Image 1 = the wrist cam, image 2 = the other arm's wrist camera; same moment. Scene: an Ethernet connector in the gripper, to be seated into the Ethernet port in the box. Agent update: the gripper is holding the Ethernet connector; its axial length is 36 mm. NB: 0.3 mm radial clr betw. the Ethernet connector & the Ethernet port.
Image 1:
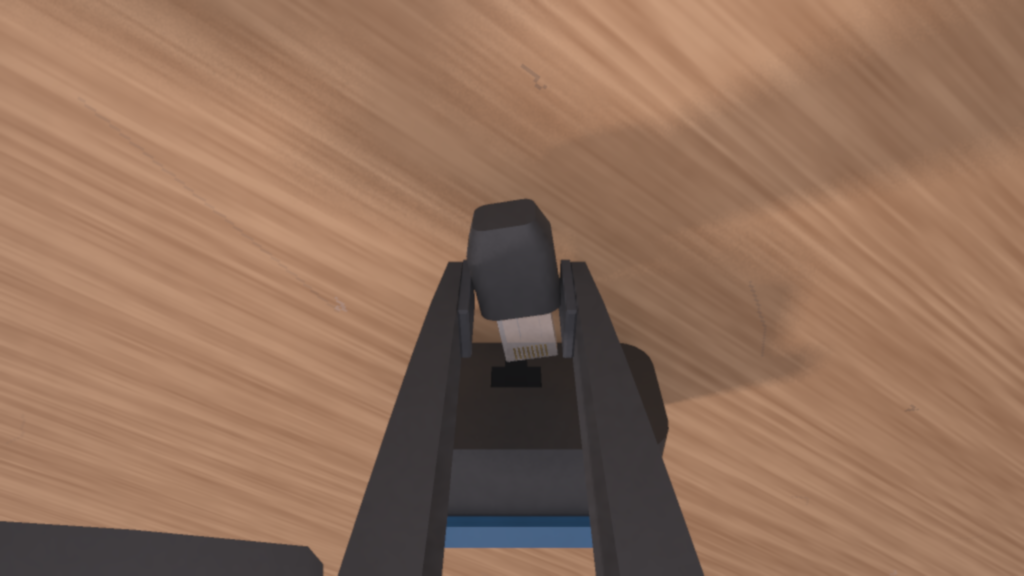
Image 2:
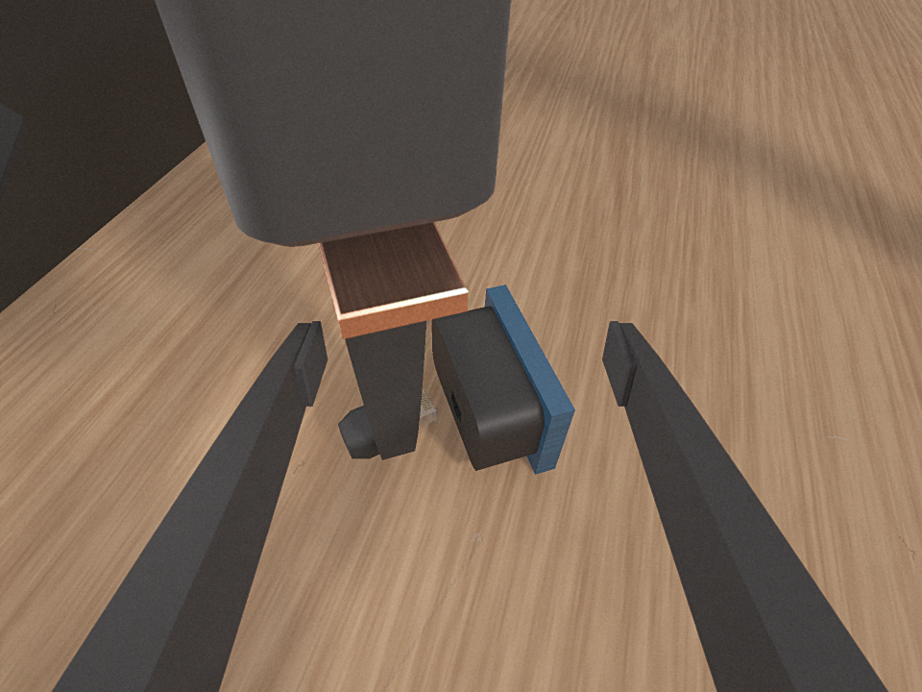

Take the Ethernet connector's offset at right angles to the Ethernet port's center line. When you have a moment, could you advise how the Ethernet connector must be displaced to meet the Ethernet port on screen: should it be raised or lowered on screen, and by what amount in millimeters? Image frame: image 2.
Lowered, 3.5 mm

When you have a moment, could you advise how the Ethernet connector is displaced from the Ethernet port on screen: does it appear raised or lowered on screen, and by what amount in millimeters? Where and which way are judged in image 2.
Raised, 3.5 mm

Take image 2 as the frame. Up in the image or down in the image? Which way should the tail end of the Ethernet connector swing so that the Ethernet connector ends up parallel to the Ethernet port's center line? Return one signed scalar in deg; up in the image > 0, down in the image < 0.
9

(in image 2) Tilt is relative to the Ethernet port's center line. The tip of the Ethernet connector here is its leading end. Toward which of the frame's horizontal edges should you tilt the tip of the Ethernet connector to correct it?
Toward the bottom edge

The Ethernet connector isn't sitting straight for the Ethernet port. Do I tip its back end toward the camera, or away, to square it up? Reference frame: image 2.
Away

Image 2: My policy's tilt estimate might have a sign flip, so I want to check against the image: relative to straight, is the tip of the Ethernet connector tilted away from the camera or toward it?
The tip is tilted away from the camera.

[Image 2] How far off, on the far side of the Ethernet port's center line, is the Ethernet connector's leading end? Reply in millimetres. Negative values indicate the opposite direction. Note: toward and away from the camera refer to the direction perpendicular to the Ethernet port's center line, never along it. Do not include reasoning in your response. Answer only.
1.1
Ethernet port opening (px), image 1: [516, 376]
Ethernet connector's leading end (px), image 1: [531, 349]
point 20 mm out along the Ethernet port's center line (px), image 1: [516, 311]
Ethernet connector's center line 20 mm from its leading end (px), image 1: [517, 279]
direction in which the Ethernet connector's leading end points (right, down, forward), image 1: [0.17, 0.80, 0.58]
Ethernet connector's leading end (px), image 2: [430, 404]
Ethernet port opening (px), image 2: [456, 406]
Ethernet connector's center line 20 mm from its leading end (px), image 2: [383, 424]
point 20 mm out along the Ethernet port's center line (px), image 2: [407, 419]
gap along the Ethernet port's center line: 9.7 mm
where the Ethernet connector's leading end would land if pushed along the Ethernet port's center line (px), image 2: [453, 398]
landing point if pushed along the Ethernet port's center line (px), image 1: [531, 379]

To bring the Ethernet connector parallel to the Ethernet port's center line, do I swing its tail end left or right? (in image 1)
right

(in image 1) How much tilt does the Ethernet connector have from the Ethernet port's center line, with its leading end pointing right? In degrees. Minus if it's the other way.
10

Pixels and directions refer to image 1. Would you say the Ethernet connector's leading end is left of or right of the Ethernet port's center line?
right

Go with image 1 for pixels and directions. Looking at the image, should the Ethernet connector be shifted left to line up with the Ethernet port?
Yes
